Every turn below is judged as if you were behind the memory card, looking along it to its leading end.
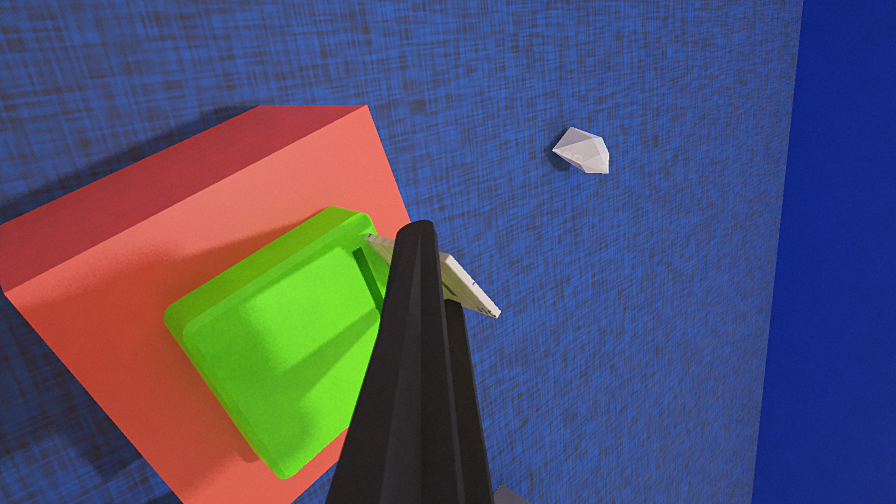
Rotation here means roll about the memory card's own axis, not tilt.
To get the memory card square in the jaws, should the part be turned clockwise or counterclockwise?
clockwise
